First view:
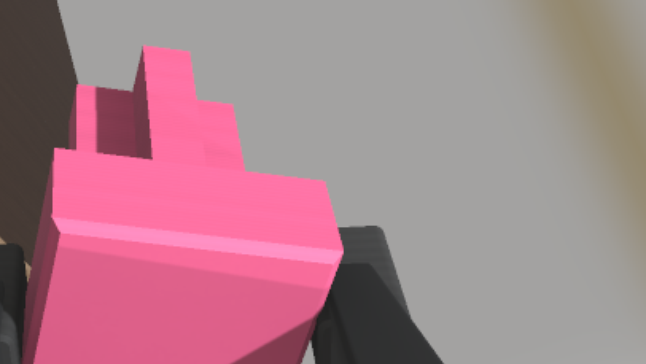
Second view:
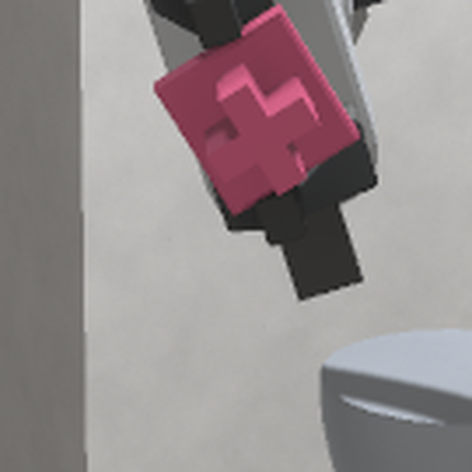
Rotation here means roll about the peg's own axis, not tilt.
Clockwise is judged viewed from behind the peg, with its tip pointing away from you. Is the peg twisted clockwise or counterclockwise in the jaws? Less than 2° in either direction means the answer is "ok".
Clockwise
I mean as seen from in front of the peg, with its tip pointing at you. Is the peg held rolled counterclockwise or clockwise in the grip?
Counterclockwise
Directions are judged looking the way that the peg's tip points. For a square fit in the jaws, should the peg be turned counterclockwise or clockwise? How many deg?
13.6° counterclockwise
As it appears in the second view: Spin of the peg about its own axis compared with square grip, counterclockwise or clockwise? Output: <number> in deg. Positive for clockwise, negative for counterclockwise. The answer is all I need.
-13.6
